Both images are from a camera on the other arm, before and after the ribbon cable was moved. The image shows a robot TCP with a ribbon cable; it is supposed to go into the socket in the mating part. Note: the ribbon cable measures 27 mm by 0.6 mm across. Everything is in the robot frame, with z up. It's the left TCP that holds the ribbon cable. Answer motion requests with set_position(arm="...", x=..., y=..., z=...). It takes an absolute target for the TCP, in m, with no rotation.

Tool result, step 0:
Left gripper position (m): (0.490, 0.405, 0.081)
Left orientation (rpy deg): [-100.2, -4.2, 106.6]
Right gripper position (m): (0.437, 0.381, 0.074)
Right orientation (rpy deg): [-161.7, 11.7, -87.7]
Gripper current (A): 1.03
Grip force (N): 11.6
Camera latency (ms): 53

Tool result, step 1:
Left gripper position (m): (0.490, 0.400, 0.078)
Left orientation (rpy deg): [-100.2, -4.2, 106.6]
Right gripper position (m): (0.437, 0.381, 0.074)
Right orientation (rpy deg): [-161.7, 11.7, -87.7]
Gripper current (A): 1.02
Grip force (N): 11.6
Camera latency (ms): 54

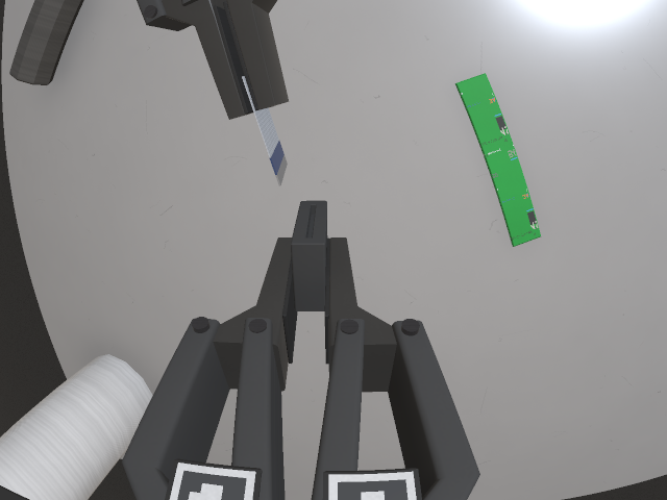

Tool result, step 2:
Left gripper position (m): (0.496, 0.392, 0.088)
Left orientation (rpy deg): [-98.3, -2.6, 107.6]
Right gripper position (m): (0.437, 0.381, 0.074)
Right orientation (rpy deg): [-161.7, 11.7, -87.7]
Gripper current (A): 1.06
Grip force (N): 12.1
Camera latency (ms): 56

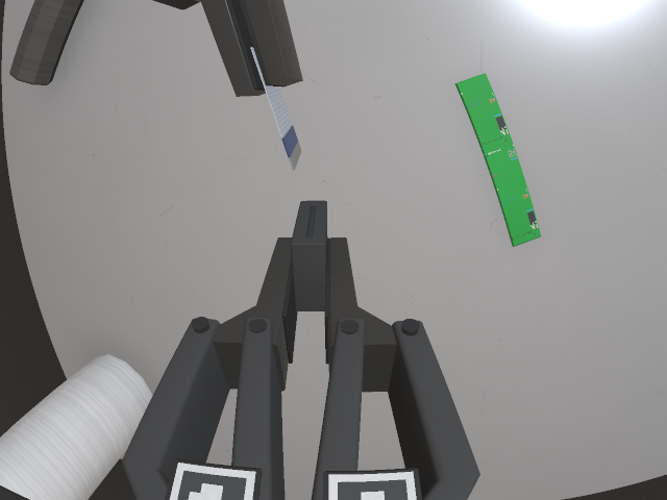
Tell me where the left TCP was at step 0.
(0.490, 0.405, 0.081)
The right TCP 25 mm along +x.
set_position(arm="right", x=0.462, y=0.381, z=0.074)
